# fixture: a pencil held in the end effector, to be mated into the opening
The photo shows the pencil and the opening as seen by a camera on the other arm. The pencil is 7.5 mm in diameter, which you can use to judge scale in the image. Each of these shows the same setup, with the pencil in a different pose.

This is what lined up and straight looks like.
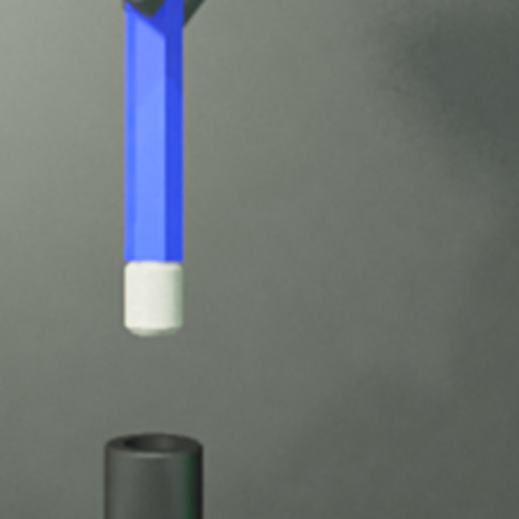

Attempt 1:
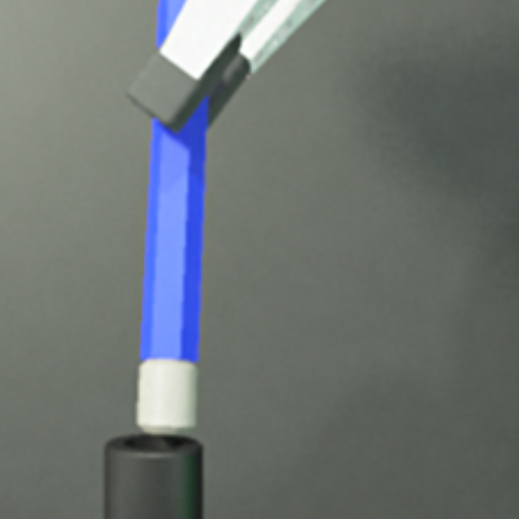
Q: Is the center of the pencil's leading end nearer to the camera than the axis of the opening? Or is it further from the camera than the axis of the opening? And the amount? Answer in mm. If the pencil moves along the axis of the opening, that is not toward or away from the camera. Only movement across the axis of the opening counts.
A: Nearer, 0.5 mm

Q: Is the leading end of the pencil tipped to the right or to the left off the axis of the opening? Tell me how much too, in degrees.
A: Left, 3 degrees
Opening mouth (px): [153, 442]
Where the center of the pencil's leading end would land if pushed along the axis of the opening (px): [166, 443]

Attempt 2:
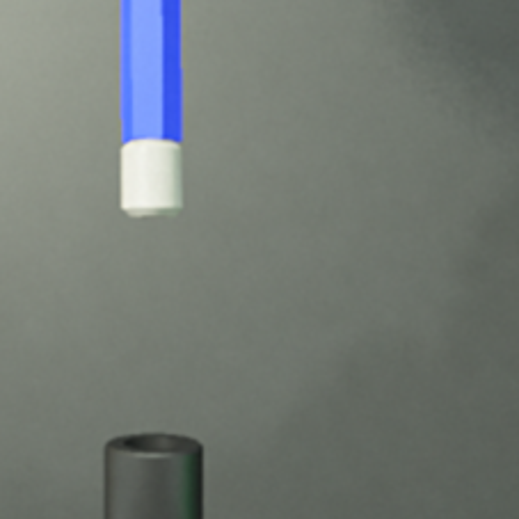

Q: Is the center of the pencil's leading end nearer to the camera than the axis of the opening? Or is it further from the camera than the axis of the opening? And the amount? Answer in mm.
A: Nearer, 5.1 mm

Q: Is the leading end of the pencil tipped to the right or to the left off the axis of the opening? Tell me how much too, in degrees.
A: Right, 1 degree
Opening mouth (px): [153, 442]
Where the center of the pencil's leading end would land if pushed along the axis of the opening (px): [151, 451]

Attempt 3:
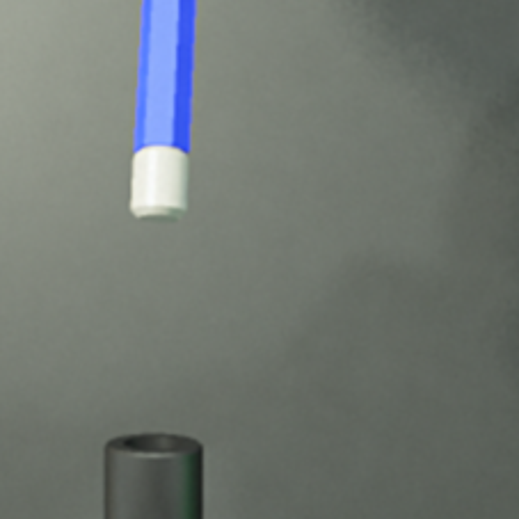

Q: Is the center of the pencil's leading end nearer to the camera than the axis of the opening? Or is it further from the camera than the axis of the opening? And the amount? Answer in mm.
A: Further, 3.6 mm

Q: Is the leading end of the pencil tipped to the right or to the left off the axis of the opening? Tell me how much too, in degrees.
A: Left, 3 degrees
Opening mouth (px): [153, 442]
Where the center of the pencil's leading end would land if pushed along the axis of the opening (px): [158, 437]

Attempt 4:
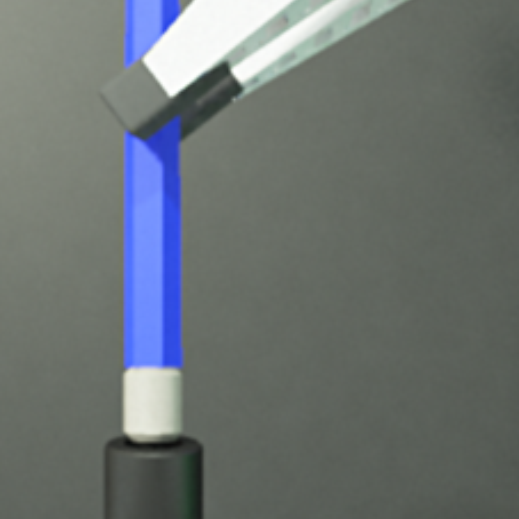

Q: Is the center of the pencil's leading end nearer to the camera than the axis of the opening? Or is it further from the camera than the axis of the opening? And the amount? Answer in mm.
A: Nearer, 0.1 mm

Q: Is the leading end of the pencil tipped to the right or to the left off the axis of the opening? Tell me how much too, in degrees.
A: 0 degrees
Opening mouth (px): [153, 442]
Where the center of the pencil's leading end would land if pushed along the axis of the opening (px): [153, 443]

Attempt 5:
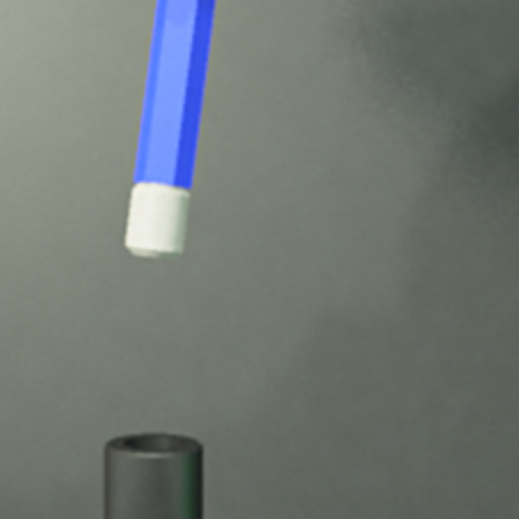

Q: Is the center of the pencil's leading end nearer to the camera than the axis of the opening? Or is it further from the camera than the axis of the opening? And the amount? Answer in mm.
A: 0.0 mm

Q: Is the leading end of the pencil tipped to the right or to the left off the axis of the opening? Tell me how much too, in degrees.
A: Left, 7 degrees
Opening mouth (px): [153, 442]
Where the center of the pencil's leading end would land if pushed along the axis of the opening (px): [153, 442]

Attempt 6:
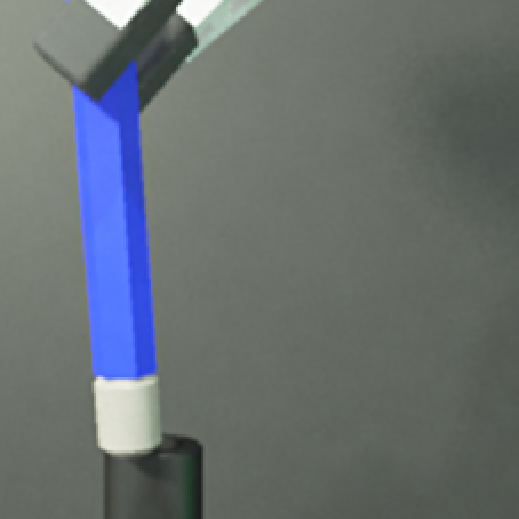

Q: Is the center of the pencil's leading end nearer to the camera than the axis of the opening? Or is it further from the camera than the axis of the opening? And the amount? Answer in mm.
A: Nearer, 9.5 mm

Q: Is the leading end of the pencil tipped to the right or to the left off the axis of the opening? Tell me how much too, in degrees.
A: Right, 4 degrees
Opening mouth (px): [153, 442]
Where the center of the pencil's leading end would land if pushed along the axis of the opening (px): [131, 460]

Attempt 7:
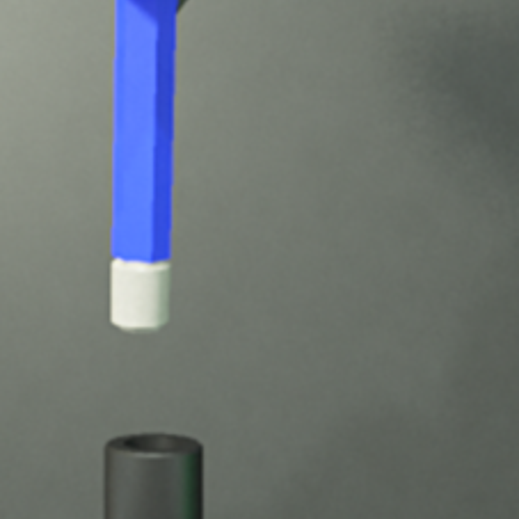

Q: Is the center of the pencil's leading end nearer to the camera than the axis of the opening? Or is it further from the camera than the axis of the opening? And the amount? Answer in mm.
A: Further, 0.6 mm

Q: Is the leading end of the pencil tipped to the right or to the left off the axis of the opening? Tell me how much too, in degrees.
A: Left, 1 degree
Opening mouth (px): [153, 442]
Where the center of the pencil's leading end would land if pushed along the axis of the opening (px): [139, 442]
